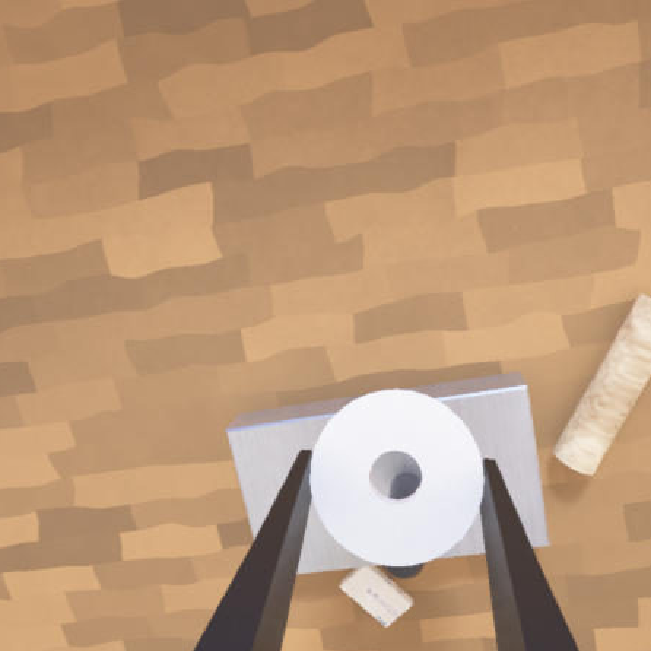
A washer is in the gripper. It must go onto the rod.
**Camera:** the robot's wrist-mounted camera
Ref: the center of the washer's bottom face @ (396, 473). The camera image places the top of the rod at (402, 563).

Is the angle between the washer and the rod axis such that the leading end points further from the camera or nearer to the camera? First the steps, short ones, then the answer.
Leading end at (396, 473)
10 mm back along its center line: (395, 480)
If it were straight, that would be at (394, 490)
The difference has a component of 8.9 px nearer to the camera
At about 3.3 px/mm, that's 8.9 / 3.3 = 2.7 mm
Its back end leans asin(2.7 / 10) = 16° that way, so its leading end points further from the camera
So: Further

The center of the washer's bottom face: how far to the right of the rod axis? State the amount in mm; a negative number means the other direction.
-4.1

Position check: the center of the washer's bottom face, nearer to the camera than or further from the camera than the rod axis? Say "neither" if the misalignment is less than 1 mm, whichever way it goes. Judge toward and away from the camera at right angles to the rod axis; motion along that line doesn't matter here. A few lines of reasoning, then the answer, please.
Leading end at (396, 473), rod at (402, 563)
Gap along the axis ≈ 8.8 mm
Pushed straight on, it lands at (398, 460)
Its miss has a component of 102.1 px nearer to the camera
Scale that way ≈ 2.87 px/mm
Offset = 102.1 / 2.87 = 35.6 mm
So: Nearer

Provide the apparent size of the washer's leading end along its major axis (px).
171 px

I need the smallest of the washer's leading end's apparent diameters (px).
166 px

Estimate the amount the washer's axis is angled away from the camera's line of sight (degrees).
11 degrees

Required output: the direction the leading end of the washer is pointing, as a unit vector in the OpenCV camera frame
[0.09, 0.06, 0.99]

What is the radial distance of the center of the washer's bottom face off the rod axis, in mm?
35.8 mm
